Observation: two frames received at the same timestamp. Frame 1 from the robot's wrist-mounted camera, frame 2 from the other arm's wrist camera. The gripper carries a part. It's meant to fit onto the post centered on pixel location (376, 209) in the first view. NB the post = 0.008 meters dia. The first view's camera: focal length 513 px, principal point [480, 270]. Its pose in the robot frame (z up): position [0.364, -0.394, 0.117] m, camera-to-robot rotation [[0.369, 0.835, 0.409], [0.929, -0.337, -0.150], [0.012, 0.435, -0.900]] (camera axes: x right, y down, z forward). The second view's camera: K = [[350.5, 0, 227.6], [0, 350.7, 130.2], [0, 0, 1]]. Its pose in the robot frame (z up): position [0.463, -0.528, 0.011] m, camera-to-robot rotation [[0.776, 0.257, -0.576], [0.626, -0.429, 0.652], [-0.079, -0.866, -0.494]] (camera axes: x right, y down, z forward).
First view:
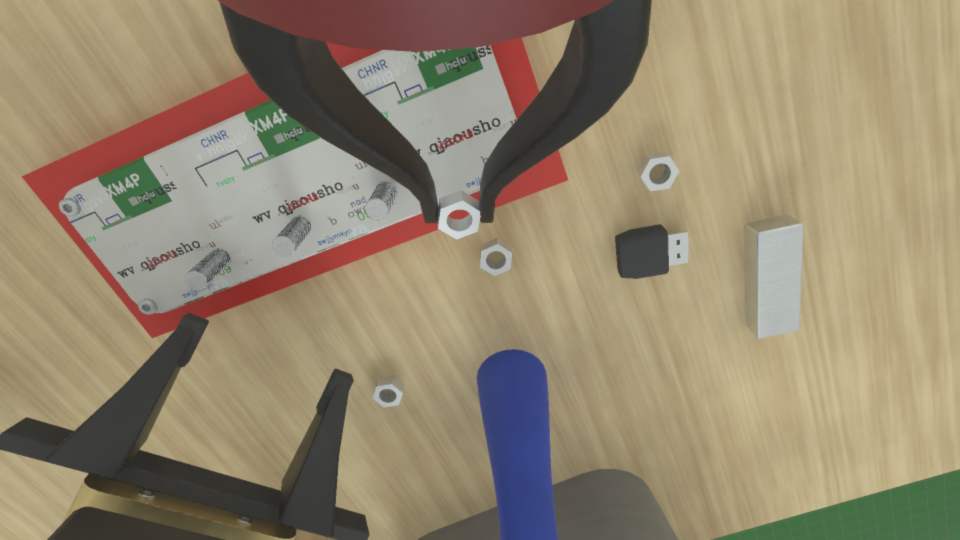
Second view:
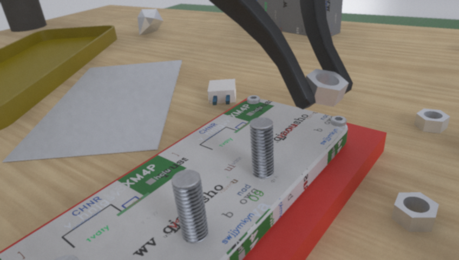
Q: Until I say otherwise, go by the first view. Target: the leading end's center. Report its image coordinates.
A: [458, 209]
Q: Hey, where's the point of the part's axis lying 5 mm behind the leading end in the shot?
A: [459, 217]
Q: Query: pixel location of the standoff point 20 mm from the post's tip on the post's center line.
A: [365, 232]
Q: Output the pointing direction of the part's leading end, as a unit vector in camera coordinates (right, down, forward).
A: [-0.10, -0.63, 0.77]
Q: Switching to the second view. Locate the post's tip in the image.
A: [261, 122]
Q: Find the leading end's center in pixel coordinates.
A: [322, 95]
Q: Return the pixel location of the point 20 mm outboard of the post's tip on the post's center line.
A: [259, 64]
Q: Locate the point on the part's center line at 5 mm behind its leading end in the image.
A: [325, 83]
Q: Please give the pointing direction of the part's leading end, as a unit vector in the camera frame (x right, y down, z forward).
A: [-0.11, 0.78, 0.62]
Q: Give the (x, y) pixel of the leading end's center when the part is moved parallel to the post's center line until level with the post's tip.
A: [321, 99]
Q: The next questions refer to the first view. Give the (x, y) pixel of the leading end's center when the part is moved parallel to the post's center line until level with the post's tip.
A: [458, 207]
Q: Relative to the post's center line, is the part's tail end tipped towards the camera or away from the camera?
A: away
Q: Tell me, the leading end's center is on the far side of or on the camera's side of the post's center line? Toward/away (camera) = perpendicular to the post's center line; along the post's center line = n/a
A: camera's side
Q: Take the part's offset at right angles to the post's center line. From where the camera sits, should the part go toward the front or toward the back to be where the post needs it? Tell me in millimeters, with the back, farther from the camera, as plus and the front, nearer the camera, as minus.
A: +9.2 mm
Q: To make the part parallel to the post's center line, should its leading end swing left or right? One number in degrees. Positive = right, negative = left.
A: 9
